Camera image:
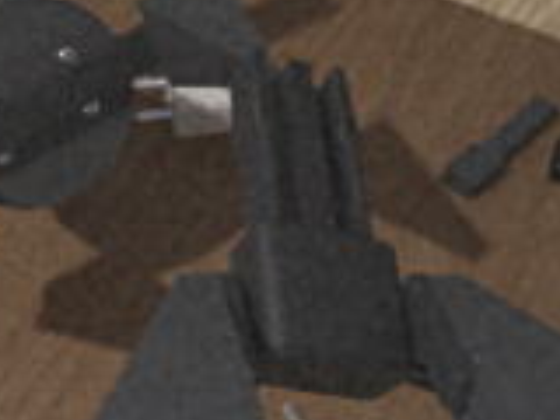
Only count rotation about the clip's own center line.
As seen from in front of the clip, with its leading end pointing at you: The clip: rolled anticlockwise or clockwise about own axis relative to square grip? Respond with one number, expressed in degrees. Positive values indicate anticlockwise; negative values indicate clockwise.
18

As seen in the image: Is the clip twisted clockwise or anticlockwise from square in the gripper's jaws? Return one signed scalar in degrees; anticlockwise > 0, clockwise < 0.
-18
